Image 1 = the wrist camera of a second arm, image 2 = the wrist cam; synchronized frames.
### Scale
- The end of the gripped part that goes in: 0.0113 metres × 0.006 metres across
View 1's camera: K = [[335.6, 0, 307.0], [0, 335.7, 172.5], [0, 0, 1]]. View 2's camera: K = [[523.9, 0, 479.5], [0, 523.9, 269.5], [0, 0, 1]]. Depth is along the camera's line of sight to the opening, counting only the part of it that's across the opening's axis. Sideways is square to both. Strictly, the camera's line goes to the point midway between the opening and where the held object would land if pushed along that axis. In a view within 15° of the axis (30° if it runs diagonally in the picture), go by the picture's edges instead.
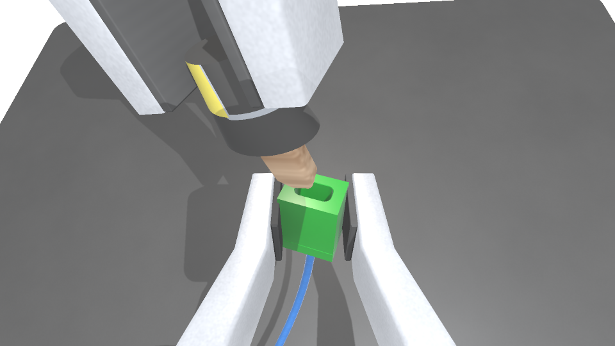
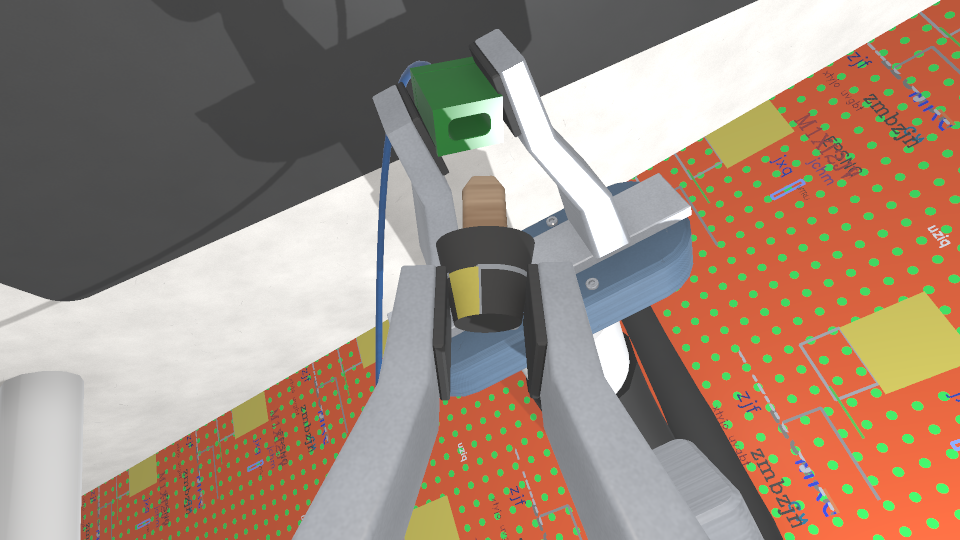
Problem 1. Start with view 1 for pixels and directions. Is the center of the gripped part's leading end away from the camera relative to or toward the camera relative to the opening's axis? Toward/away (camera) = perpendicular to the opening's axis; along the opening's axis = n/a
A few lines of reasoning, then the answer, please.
View 1: tip at (302, 182), opening at (313, 190)
View 2: tip at (483, 180), opening at (469, 127)
Let g be the gap along the axis, d the offset away from view 1's camera, and s the offset to the right in view 1
s ≈ -3.5 mm
In view 1 it looks 2.0 mm out along the axis: 0.66 g + 0.75 d + 0.02 s = 2.0
In view 2 it looks 13.6 mm out along the axis: 0.55 g - 0.83 d + 0.1 s = 13.6
Solving: g = 12.7 mm, d = -8.4 mm
Final answer: Toward
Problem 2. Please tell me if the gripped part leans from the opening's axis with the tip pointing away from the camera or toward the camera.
Away
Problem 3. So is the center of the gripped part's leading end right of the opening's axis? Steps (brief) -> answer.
Tip at (302, 182), opening at (313, 190)
Gap along the axis ≈ 12.6 mm
Pushed straight in, it lands at (302, 211)
Its miss has a component of 11.3 px left
Scale that way ≈ 3.24 px/mm
Offset = 11.3 / 3.24 = 3.5 mm
Final answer: No
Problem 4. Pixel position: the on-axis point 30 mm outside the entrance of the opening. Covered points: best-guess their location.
(316, 111)
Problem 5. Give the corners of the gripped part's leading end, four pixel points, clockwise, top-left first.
(293, 176), (315, 177), (311, 188), (289, 187)
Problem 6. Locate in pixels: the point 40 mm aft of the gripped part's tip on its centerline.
(227, 61)
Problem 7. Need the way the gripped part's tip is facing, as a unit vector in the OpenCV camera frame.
[0.34, 0.58, 0.74]
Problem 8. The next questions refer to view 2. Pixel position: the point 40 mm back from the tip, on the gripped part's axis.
(487, 311)
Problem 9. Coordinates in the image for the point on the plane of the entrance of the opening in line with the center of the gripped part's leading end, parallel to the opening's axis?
(469, 156)
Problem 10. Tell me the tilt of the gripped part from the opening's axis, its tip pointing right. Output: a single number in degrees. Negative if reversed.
21
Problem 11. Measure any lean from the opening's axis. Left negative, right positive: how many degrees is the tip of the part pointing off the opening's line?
21°
